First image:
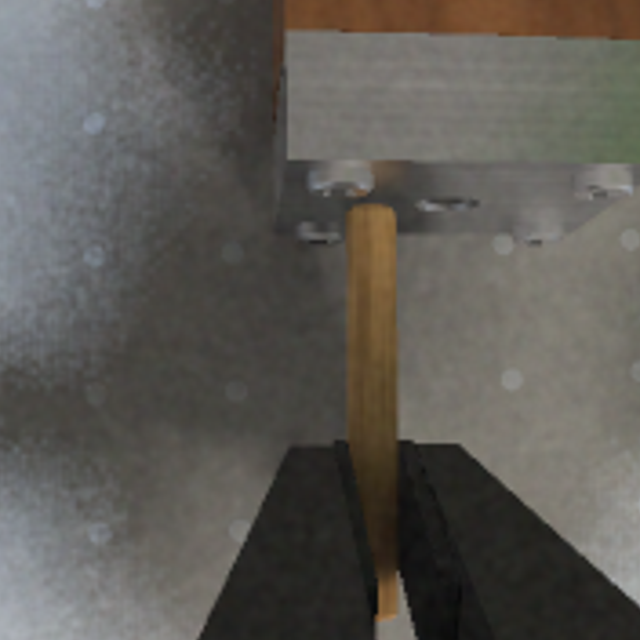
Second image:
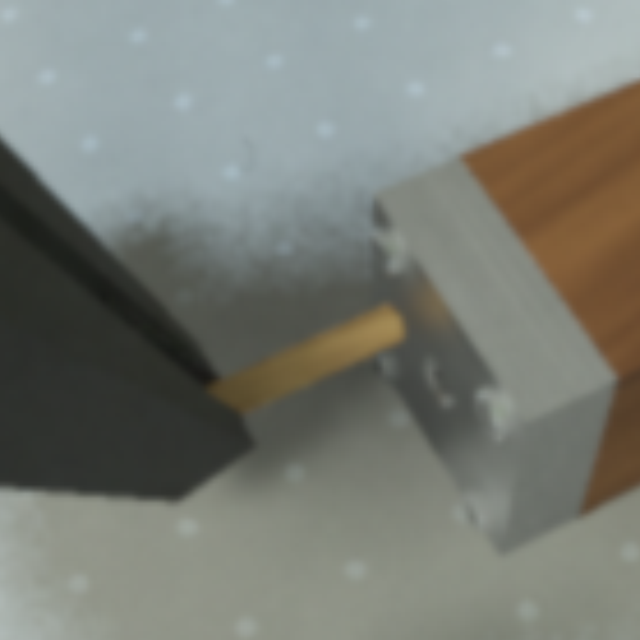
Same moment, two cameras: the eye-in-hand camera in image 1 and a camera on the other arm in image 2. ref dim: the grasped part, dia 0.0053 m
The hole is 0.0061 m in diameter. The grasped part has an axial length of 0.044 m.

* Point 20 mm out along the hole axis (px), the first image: (451, 384)
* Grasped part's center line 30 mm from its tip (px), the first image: (373, 489)
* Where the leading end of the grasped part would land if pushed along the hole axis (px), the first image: (370, 196)
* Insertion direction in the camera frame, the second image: [0.89, -0.41, 0.20]
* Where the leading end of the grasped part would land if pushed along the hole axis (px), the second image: (406, 317)
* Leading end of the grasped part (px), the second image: (398, 320)
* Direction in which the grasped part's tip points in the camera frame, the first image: [0.00, -0.97, 0.23]
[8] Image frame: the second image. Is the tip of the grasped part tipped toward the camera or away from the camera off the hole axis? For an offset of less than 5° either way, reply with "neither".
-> neither
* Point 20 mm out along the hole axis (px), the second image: (305, 446)
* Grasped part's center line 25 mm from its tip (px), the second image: (230, 398)
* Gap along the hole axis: 1.2 mm
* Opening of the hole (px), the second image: (438, 383)
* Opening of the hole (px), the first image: (447, 204)
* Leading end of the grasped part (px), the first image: (370, 207)
